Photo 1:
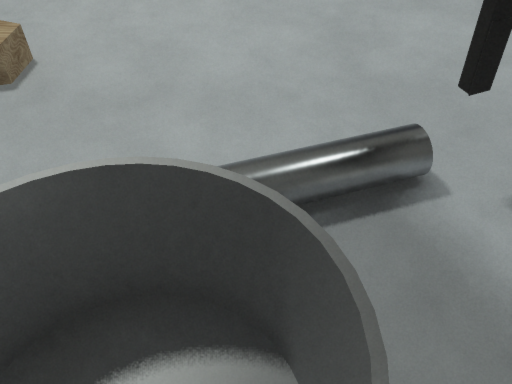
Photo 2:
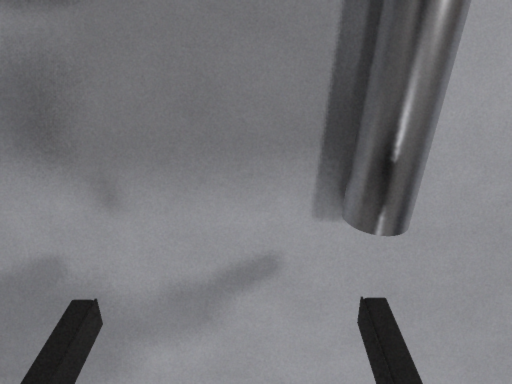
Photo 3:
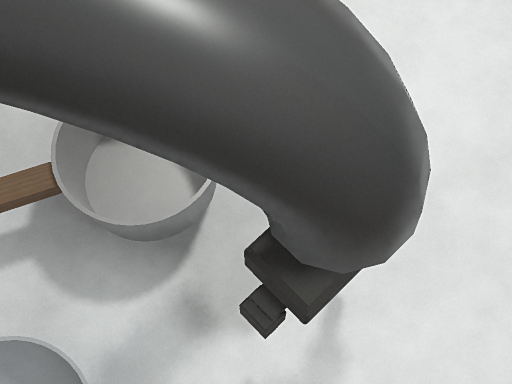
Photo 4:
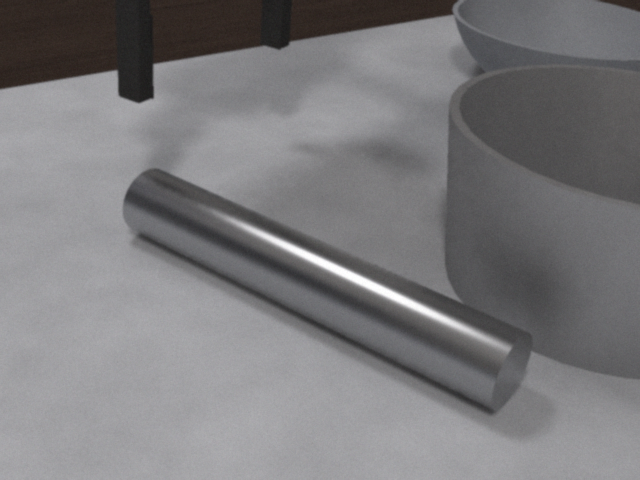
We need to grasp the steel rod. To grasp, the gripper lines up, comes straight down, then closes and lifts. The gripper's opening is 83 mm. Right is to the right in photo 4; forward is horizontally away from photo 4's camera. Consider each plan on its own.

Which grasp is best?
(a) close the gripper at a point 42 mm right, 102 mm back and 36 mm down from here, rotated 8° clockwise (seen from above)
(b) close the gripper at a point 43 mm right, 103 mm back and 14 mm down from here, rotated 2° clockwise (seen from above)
(a)

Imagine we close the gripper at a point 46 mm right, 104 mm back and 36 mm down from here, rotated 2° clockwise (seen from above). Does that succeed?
Yes.

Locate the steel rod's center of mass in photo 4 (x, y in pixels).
(307, 275)

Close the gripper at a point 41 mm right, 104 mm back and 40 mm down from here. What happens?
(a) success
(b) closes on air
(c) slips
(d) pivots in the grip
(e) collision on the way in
a

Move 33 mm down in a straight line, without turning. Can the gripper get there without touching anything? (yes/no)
yes
